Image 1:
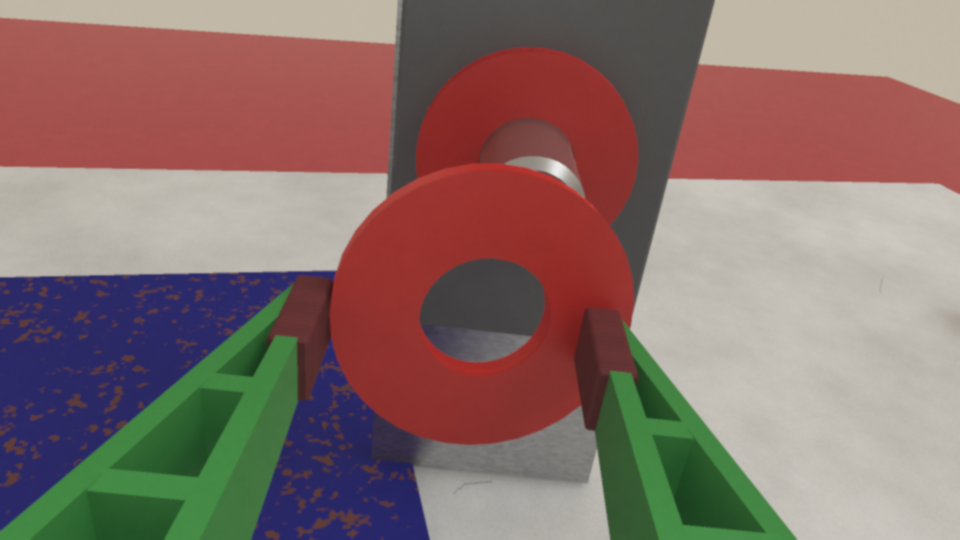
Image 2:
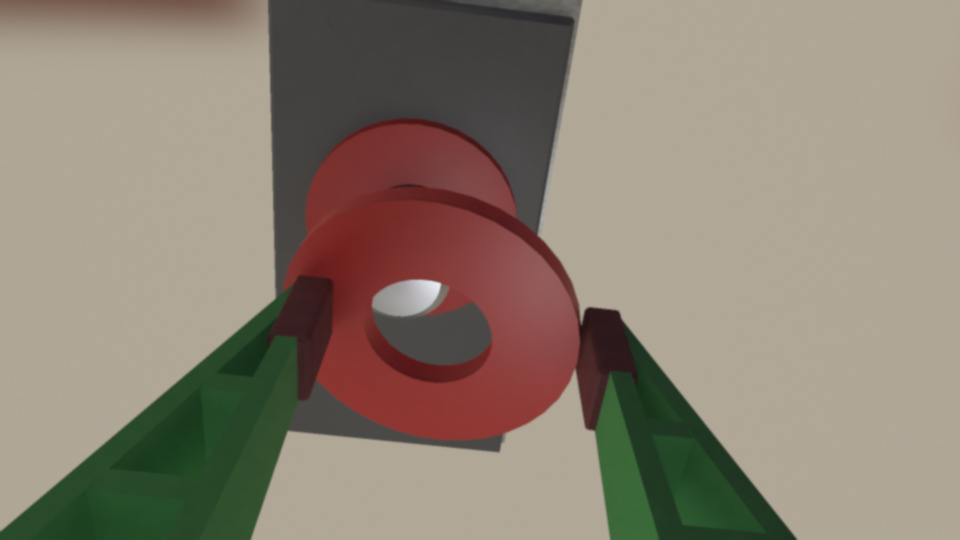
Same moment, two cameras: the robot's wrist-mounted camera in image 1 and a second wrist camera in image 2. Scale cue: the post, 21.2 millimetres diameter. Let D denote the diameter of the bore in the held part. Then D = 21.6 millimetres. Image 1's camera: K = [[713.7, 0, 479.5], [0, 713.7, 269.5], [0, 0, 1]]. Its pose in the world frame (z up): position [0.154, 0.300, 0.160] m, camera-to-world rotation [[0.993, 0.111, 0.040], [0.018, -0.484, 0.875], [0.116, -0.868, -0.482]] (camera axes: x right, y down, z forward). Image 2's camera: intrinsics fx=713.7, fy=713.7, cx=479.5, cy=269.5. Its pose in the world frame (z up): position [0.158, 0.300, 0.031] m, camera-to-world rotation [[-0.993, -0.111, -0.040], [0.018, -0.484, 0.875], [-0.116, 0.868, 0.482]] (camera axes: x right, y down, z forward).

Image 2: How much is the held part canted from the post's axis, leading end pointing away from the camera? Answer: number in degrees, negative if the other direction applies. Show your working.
If it were straight, the held part would be seen about 33° from end-on
It's seen about 40° from end-on
Its rear end leans 40 - 33 = 7° farther from the camera, so its leading end points closer to the camera
So: -7

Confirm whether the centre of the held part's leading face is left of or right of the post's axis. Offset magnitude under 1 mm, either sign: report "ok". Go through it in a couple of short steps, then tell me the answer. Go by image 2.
Leading end at [433, 316], post at [398, 280]
Gap along the axis ≈ 23.9 mm
Pushed straight on, it lands at [442, 251]
Its miss has a component of 38.0 px right
Scale that way ≈ 4.98 px/mm
Offset = 38.0 / 4.98 = 7.6 mm
So: Right

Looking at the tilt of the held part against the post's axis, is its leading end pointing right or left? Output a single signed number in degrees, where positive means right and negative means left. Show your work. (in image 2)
Leading end at [433, 316]
10 mm back along its center line: [419, 355]
If it were straight, that would be at [428, 351]
The difference has a component of 8.0 px left
At about 6.34 px/mm, that's 8.0 / 6.34 = 1.3 mm
Its rear end leans asin(1.3 / 10) = 7° that way, so its leading end points right
So: +7

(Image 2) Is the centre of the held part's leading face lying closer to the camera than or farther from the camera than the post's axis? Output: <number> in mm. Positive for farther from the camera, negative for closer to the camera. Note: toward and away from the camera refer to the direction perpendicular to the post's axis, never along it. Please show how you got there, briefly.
Image 2: leading end at [433, 316], post at [398, 280]
Image 1: leading end at [481, 306], post at [531, 212]
Let g be the gap along the axis, d the offset away from image 2's camera, and s the offset to the right in image 2
s ≈ 7.6 mm
In image 2 it looks 4.6 mm out along the axis: 0.51 g + 0.86 d - 0.04 s = 4.6
In image 1 it looks 14.8 mm out along the axis: 0.41 g - 0.86 d - 0.3 s = 14.8
Solving: g = 23.9 mm, d = -8.5 mm
So: -8.5
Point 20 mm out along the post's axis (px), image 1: [537, 261]
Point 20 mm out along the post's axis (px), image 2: [385, 336]
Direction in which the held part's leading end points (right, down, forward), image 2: [0.17, -0.55, 0.82]
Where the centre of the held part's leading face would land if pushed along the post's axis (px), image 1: [483, 242]

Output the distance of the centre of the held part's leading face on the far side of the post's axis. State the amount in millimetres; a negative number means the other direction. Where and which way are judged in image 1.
+6.2

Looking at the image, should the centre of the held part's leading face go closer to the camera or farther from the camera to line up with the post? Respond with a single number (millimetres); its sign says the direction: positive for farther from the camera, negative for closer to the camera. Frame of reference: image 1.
-6.2
